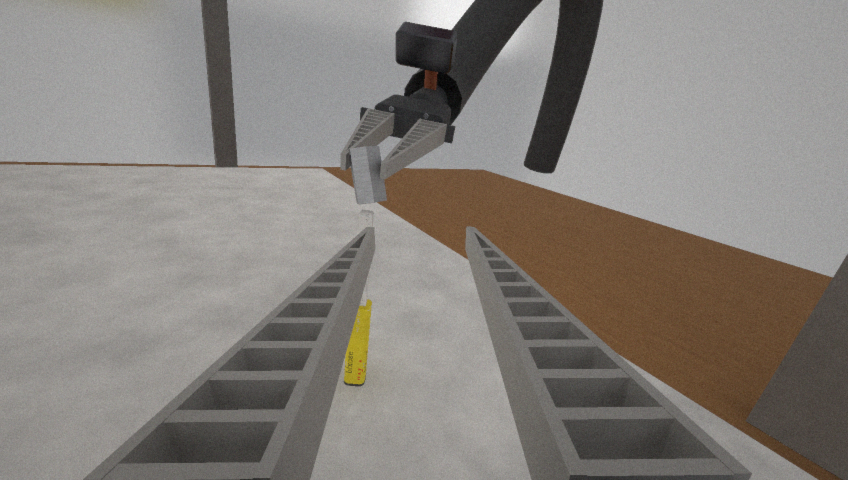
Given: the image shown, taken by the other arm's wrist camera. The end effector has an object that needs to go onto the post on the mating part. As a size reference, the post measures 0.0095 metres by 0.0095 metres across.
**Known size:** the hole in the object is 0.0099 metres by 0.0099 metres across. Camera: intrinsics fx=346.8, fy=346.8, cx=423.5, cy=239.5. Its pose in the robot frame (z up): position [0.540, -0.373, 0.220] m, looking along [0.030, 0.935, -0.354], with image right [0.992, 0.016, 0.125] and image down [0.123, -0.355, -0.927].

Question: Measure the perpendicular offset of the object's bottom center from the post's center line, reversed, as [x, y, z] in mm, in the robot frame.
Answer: [-2.8, -1.1, 0.0]
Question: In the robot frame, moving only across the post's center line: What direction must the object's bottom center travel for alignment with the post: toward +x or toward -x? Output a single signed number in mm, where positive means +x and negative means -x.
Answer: -2.8
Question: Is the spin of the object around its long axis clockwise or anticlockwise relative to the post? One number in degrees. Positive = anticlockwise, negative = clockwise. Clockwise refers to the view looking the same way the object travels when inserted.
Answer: -13
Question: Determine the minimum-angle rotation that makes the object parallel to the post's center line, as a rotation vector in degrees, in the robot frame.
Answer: [9, 14, 0]
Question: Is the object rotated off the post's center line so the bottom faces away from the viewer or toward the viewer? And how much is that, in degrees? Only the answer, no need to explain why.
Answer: Toward, 11°
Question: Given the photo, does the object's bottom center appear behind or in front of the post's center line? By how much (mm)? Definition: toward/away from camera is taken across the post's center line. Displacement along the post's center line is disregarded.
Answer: Can't tell exactly from this view: probably between 5.0 mm in front and 5.0 mm behind. I'd look again from closer, or from another side.
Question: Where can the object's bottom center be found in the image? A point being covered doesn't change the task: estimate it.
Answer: [371, 202]
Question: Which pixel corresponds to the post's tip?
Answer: [366, 211]
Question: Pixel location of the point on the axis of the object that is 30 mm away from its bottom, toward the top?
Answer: [364, 157]
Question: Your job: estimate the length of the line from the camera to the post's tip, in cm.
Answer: 24.5 cm
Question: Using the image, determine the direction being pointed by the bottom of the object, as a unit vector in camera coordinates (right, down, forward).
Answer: [0.12, 0.97, 0.20]
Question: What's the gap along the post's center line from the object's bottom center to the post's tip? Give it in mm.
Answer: 6.7 mm
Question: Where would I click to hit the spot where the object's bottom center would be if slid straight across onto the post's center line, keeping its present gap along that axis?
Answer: [367, 201]
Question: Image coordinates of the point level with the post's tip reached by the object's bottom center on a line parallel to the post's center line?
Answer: [371, 211]
